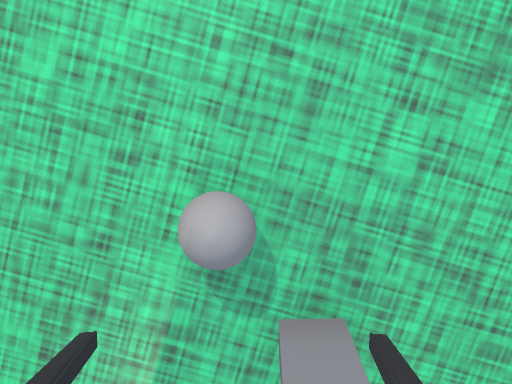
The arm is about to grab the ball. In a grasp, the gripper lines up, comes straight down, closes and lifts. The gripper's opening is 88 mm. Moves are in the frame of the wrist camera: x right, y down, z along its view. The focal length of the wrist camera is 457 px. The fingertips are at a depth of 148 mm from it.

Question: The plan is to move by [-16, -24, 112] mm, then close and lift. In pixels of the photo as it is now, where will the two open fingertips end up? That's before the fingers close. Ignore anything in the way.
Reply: [138, 234] and [292, 234]

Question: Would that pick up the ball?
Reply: Yes

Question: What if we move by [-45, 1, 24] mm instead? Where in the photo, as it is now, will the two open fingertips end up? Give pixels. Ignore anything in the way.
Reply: [1, 322] and [234, 323]

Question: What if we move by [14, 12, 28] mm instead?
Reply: [157, 345] and [386, 347]

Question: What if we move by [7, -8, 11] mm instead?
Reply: [128, 306] and [382, 307]

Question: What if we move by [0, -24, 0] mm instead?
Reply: [97, 266] and [369, 267]

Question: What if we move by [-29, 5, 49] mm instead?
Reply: [69, 314] and [273, 315]

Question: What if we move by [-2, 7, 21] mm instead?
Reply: [112, 338] and [349, 340]

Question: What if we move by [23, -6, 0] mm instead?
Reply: [169, 319] and [441, 320]
